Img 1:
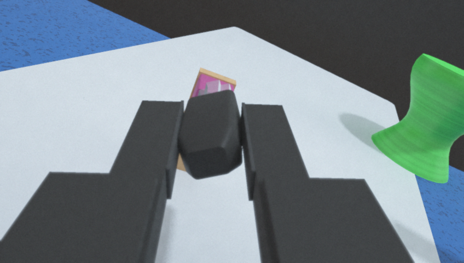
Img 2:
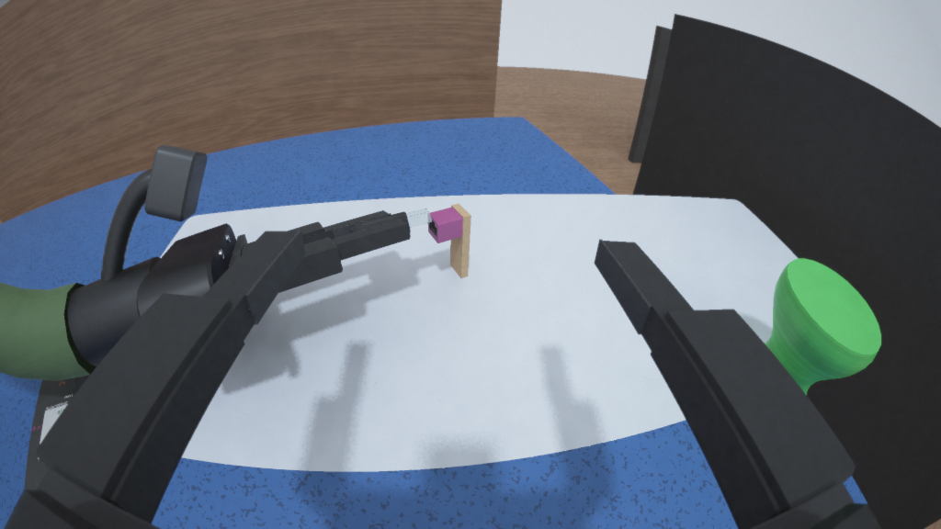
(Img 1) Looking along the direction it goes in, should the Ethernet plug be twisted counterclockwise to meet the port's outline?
No.

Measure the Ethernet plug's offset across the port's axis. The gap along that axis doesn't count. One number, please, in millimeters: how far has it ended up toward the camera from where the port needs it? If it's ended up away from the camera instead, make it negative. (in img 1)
+9 mm

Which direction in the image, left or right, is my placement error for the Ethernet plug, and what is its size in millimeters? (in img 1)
Right, 2 mm
